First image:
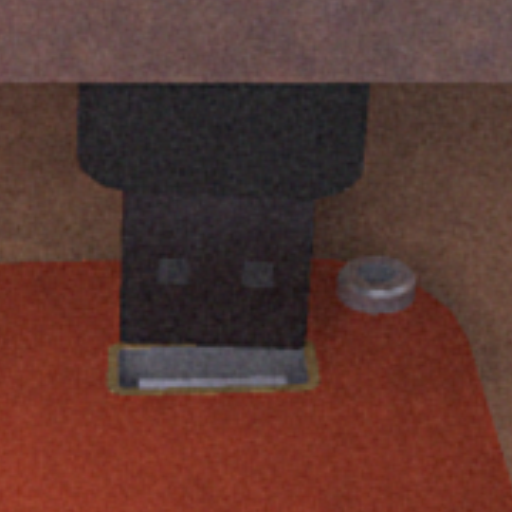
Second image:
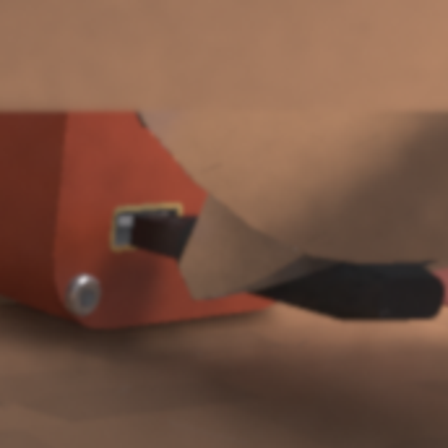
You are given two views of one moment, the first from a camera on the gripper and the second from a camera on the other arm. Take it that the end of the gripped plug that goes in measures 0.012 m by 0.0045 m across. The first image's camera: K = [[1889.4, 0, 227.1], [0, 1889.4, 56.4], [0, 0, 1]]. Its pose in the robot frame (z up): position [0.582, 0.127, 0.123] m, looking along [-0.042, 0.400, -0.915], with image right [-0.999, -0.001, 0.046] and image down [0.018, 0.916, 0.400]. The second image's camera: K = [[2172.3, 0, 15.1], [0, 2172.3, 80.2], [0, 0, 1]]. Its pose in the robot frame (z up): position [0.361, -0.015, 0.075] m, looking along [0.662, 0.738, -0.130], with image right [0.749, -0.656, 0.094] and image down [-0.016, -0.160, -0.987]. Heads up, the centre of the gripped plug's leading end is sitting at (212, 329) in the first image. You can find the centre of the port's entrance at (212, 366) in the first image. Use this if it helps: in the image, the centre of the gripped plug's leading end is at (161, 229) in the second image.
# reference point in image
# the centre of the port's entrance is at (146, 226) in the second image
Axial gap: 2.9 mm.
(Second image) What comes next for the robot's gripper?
Swing the gripped plug's tail end 3° away from the camera, pivoting on its tip. Twist it 3° counterclockwise, as seen from its tail end. Then slide it straight in.
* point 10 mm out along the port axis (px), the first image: (212, 232)
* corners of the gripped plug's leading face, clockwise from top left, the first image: (122, 307), (303, 314), (305, 352), (118, 345)
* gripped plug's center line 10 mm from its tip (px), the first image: (218, 195)
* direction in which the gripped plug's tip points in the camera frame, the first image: [-0.04, 0.91, 0.42]
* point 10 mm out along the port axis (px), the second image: (197, 241)
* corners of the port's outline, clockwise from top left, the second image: (116, 212), (179, 207), (175, 240), (113, 246)
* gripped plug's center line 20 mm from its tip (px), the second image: (263, 258)
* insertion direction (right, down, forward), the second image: [-0.66, -0.16, 0.74]
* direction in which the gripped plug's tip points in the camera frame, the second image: [-0.63, -0.13, 0.77]
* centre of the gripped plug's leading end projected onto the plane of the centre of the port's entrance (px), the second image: (146, 225)
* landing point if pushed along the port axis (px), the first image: (212, 367)

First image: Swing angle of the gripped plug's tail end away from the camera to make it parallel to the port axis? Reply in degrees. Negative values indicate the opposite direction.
1

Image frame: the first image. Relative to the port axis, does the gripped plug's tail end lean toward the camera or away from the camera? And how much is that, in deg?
1° toward
